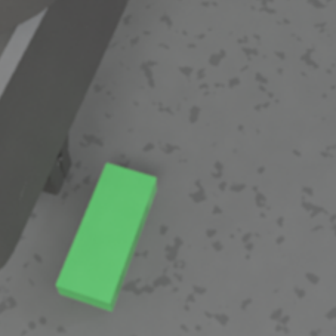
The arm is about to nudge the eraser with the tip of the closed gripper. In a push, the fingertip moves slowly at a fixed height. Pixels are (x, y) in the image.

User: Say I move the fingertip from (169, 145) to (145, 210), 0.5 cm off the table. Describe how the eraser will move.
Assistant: It slides, and turns clockwise by about 5° (seen from above).
